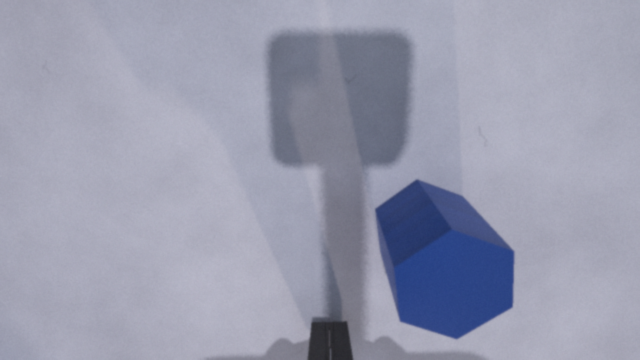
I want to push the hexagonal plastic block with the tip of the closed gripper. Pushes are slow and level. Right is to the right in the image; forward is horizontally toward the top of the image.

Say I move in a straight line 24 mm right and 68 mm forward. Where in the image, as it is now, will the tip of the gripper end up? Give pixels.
[395, 194]

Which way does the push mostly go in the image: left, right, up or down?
up

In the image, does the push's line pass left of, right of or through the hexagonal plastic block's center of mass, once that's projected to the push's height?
Left of it

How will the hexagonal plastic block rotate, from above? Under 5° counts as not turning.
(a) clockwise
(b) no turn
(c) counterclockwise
a
